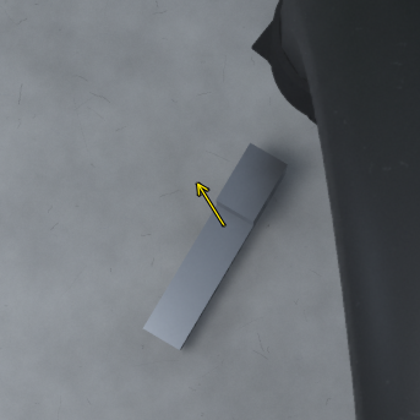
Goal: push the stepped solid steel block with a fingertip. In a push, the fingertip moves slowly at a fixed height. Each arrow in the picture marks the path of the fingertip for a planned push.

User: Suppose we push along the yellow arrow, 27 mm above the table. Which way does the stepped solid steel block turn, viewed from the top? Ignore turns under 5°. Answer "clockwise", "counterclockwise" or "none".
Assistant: none
